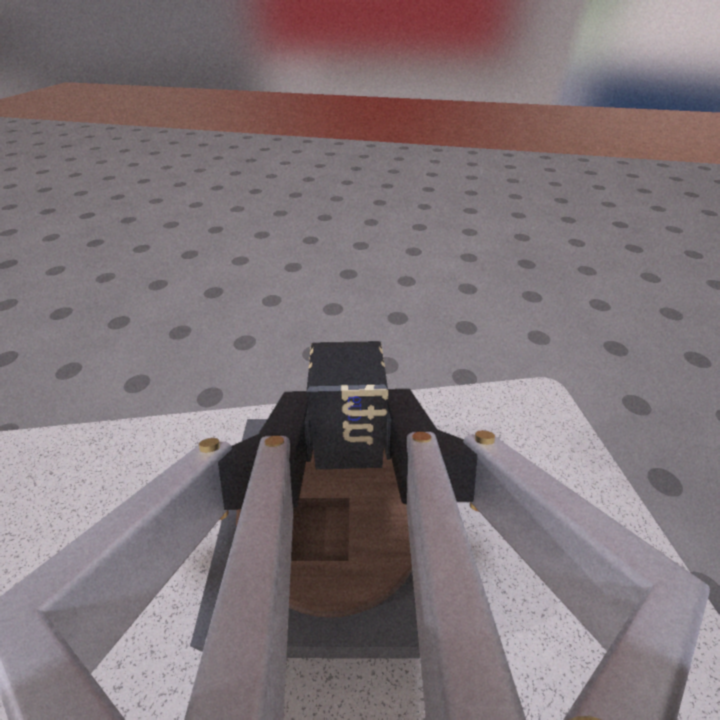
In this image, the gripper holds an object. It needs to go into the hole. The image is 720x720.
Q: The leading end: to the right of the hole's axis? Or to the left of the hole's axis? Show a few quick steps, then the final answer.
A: Leading end at (348, 443), hole at (318, 527)
Gap along the axis ≈ 45.0 mm
Pushed straight in, it lands at (350, 499)
Its miss has a component of 35.1 px right
Scale that way ≈ 2.35 px/mm
Offset = 35.1 / 2.35 = 14.9 mm
Answer: Right
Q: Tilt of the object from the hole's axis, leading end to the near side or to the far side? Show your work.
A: Leading end at (348, 443)
30 mm back along its center line: (347, 380)
If it were straight, that would be at (346, 388)
The difference has a component of 8.5 px to the far side
At about 2.54 px/mm, that's 8.5 / 2.54 = 3.3 mm
Its upper end leans asin(3.3 / 30) = 6° that way, so its leading end points to the near side
Answer: Near side
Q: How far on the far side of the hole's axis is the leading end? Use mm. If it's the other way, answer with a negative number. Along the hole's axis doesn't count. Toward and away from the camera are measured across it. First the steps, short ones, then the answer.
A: Leading end at (348, 443), hole at (318, 527)
Gap along the axis ≈ 45.0 mm
Pushed straight in, it lands at (350, 499)
Its miss has a component of 23.0 px to the far side
Scale that way ≈ 2.31 px/mm
Offset = 23.0 / 2.31 = 10.0 mm
Answer: 10.0
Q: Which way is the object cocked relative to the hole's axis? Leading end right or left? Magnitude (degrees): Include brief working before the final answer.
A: Leading end at (348, 443)
30 mm back along its center line: (347, 380)
If it were straight, that would be at (346, 388)
The difference has a component of 1.9 px right
At about 3.35 px/mm, that's 1.9 / 3.35 = 0.6 mm
Its upper end leans asin(0.6 / 30) = 1° that way, so its leading end points left
Answer: Left, 1°
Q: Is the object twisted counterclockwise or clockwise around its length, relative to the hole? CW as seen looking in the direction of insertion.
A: Counterclockwise
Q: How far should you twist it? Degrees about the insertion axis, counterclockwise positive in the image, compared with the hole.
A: -2
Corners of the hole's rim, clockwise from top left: (291, 497), (349, 497), (348, 561), (282, 560)
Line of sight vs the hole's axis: 21°
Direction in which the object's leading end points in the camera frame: [0.00, 0.77, 0.64]
